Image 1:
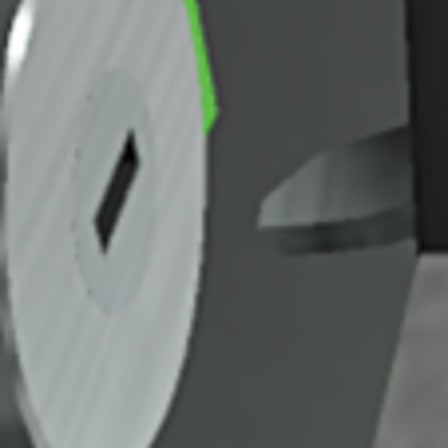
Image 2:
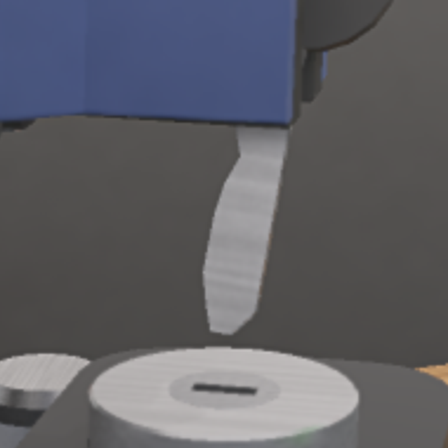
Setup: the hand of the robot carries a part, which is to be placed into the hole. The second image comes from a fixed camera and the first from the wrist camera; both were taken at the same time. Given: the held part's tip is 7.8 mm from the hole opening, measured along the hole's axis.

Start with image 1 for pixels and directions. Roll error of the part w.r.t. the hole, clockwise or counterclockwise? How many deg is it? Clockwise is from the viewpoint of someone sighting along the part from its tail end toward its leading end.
0.0°

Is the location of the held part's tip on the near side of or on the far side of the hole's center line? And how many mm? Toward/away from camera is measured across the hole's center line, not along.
1.8 mm to the far side

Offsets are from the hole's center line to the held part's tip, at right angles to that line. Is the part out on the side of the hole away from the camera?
Yes

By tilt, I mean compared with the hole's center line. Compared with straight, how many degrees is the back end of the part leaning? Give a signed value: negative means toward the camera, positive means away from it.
-8.6°

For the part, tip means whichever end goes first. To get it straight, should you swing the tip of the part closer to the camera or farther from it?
closer

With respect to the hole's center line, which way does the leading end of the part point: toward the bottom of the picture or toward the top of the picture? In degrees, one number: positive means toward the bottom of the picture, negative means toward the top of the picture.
17.5
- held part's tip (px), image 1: [271, 228]
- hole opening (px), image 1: [116, 190]
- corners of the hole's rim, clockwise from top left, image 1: [130, 124], [140, 162], [102, 259], [91, 220]
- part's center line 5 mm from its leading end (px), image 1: [355, 200]
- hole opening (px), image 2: [224, 389]
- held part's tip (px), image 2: [221, 332]
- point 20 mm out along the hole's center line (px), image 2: [229, 224]
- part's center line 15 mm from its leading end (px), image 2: [245, 204]
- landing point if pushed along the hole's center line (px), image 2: [219, 397]
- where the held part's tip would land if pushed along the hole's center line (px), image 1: [127, 229]

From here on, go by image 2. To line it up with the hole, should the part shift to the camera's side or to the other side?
the other side

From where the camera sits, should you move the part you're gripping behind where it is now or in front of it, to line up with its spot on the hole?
Behind
